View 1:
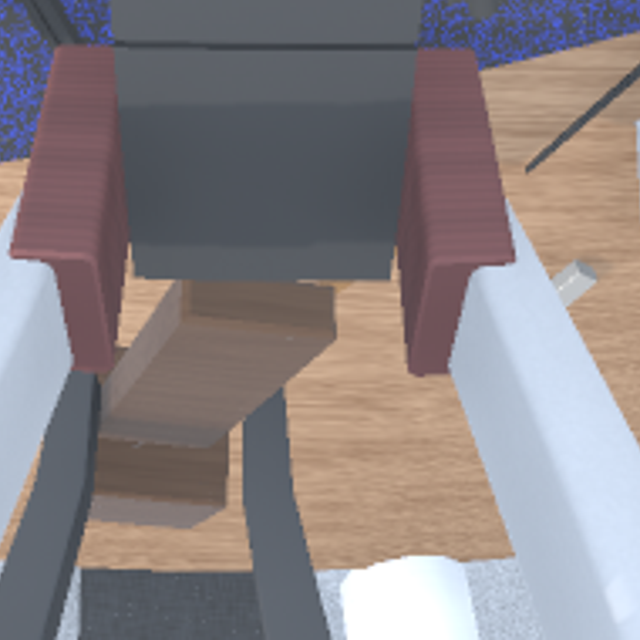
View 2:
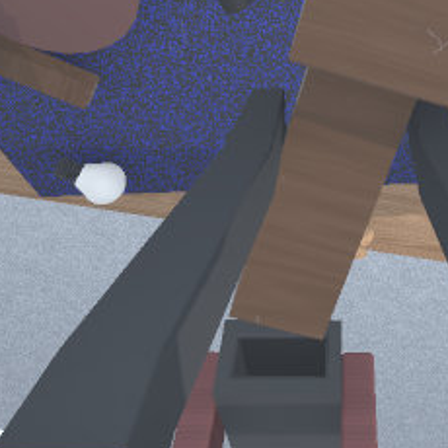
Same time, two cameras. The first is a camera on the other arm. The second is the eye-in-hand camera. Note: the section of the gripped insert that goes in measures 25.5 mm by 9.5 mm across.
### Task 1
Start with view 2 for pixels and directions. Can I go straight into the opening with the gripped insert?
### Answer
No. Tilt the gripped insert's tail end 21° left and 14° to the near side, pivoting on its tip. Roll it 3° counterclockwise, as seen from its tail end. Shift the gripped insert 0.5 mm left and 2.2 mm to the near side. Then slide it straight in.
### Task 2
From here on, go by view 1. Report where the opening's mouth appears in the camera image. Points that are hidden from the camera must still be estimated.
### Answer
(262, 232)
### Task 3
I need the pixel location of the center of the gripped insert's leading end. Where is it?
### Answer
(262, 302)
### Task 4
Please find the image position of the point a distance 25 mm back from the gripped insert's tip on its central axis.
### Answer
(219, 349)
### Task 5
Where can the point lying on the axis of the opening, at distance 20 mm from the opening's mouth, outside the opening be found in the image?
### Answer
(261, 318)
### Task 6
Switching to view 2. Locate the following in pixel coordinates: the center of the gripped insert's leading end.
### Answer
(276, 316)
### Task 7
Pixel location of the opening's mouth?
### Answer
(280, 355)
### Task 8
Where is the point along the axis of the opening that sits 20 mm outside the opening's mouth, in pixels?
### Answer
(275, 323)
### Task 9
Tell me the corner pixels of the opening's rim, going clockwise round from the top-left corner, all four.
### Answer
(238, 336), (325, 336), (324, 375), (232, 374)
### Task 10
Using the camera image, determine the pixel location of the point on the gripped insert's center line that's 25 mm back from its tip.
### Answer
(302, 244)
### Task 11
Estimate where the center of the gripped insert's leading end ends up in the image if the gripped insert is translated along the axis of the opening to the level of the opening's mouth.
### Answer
(281, 346)
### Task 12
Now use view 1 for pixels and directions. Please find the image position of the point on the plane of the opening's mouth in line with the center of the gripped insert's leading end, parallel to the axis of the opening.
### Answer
(263, 220)
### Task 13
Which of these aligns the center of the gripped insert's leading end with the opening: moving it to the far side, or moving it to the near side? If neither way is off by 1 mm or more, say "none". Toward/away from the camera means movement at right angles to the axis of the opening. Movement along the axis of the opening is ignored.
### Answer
Near side
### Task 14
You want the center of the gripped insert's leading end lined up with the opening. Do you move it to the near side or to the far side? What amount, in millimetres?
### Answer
2.3 mm to the near side
